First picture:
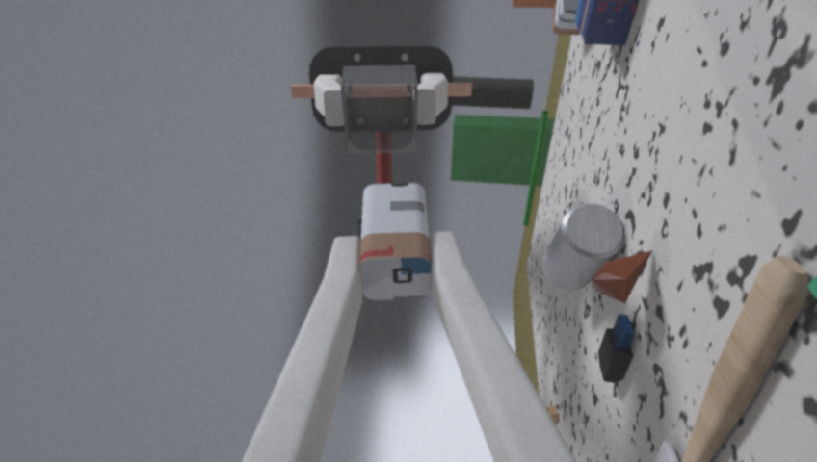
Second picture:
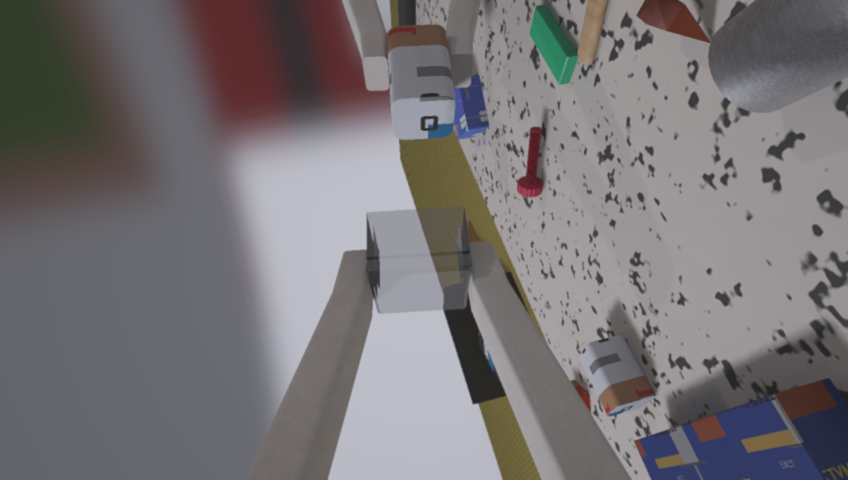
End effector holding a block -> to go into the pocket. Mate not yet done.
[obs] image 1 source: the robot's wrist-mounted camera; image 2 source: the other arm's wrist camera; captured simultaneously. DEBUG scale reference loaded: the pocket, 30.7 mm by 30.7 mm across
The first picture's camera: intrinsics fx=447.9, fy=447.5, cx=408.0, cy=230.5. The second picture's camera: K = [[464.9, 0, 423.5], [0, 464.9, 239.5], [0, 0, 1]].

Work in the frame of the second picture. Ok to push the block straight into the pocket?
No. Tilt the block's rear end 6° farther from the camera, pivoting on its tip. Move the block 5 mm left and 16 mm farther from the camera. Then slide it straight in.
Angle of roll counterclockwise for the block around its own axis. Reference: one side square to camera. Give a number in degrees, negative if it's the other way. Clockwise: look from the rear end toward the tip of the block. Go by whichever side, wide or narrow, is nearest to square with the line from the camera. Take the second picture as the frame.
+4
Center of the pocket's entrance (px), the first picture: [380, 121]
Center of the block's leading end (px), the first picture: [394, 205]
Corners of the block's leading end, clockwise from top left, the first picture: [362, 184], [425, 182], [424, 225], [367, 227]
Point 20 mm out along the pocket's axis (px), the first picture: [380, 143]
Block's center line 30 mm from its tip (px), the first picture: [395, 263]
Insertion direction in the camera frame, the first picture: [-0.05, -0.66, 0.75]
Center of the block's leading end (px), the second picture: [423, 119]
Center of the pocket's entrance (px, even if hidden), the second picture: [417, 235]
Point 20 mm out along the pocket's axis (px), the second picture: [414, 192]
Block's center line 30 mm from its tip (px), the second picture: [417, 62]
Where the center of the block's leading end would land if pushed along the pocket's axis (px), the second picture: [430, 208]
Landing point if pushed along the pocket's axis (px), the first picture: [392, 151]
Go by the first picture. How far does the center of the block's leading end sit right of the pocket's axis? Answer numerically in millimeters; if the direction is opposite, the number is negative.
+5
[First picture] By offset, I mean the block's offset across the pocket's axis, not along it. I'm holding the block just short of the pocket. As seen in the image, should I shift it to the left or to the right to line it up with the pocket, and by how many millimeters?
To the left, 5 mm
